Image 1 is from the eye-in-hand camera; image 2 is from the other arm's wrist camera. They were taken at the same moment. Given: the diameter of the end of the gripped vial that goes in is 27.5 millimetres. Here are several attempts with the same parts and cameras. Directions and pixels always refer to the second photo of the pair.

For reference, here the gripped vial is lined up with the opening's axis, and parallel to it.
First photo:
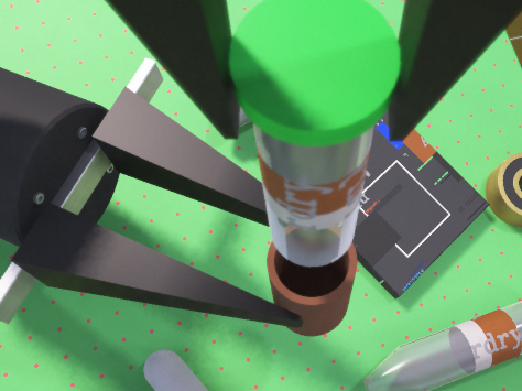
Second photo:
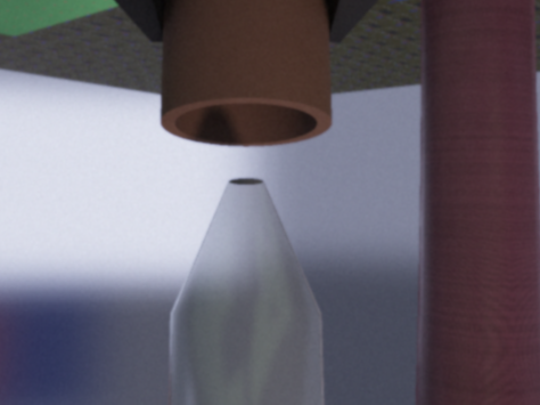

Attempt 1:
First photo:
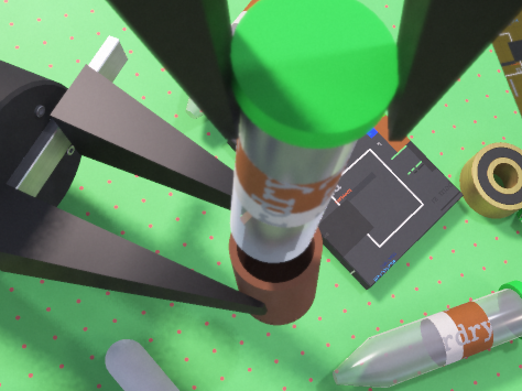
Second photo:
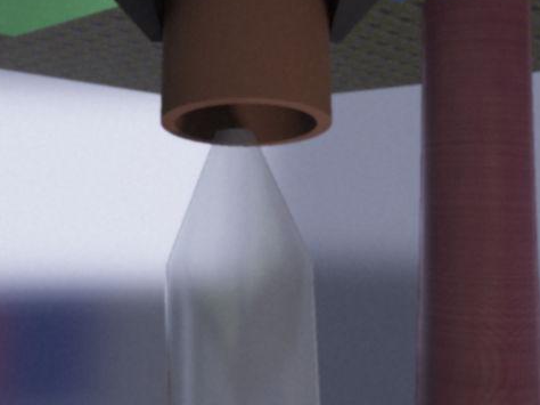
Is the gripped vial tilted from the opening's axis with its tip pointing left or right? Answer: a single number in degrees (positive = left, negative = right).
2.1
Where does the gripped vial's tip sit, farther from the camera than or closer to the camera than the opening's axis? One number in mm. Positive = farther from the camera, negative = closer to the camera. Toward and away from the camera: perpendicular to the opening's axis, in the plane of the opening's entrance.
-3
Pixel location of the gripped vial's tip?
[234, 131]
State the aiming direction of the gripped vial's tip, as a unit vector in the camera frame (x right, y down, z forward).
[-0.04, -0.99, 0.17]

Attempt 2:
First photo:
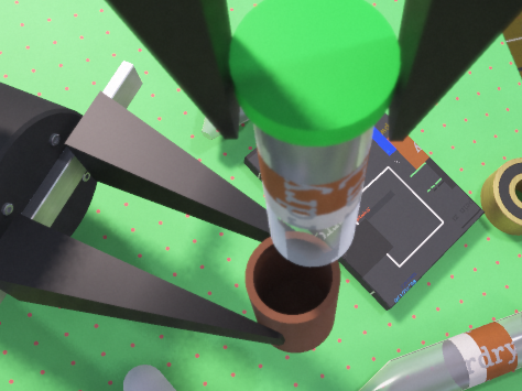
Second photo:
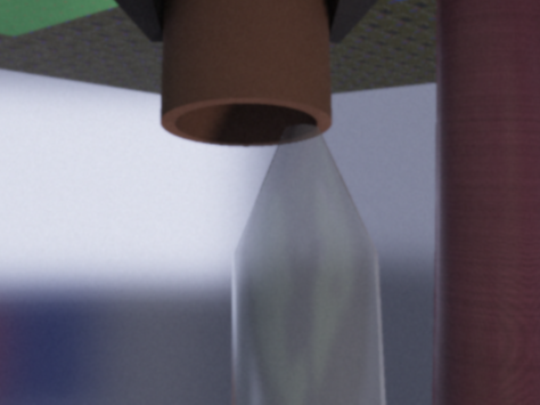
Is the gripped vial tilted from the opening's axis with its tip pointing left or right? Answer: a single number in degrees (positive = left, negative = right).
-0.1
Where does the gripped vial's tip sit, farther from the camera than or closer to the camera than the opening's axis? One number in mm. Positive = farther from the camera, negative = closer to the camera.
3
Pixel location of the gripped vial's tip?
[301, 129]
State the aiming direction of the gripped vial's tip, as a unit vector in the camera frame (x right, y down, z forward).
[0.00, -0.96, 0.27]
